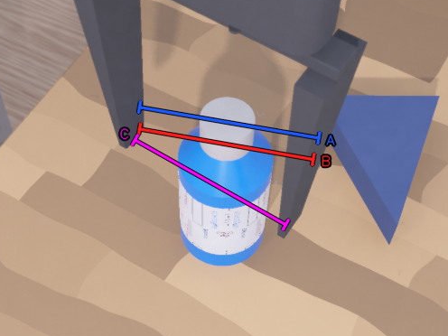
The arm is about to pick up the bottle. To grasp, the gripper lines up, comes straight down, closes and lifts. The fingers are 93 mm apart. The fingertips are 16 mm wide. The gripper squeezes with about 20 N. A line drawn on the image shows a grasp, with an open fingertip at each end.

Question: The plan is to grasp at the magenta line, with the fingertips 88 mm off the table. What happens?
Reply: It slips out as the fingers close.
